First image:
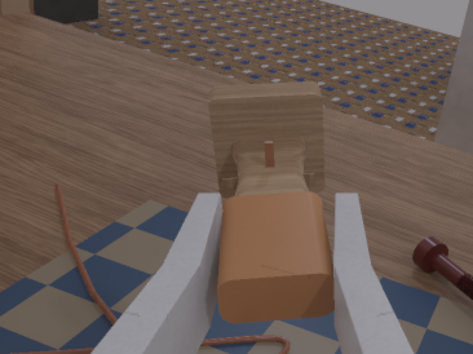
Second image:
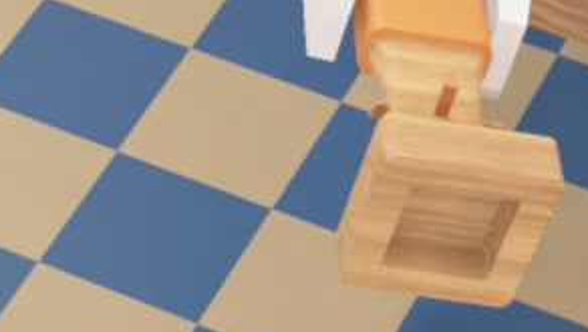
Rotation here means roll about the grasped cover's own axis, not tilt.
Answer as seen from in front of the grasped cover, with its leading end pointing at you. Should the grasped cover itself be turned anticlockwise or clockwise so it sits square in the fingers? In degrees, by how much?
0 deg
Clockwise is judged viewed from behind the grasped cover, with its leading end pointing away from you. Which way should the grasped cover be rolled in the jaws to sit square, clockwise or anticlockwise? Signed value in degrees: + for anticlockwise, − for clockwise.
0
